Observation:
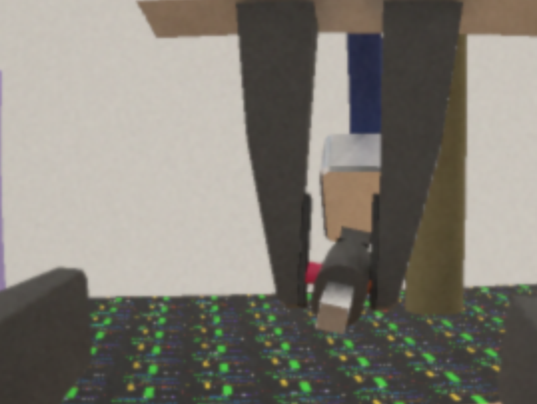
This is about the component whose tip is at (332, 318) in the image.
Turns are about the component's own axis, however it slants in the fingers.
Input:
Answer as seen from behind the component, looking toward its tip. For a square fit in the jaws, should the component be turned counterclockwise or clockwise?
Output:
Clockwise

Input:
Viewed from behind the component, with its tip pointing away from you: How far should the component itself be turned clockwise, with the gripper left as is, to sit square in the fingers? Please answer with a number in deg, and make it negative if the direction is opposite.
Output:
11

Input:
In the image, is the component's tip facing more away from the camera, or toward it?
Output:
Toward
